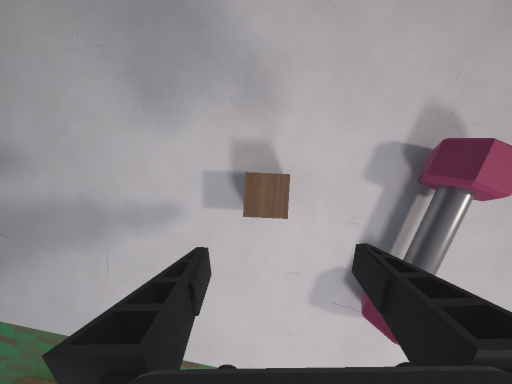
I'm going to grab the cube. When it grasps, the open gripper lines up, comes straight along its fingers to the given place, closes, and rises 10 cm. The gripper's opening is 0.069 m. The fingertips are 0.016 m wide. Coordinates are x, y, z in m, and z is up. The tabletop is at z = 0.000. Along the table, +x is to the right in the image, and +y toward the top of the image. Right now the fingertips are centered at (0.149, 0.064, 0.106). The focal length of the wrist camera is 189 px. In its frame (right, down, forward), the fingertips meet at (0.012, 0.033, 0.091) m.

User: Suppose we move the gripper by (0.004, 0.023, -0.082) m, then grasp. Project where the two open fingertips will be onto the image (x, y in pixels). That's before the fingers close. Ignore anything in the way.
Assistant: (237, 198) and (313, 196)

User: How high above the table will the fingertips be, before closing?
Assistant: 0.023 m

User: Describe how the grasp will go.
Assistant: It's held firmly, and lifts cleanly.
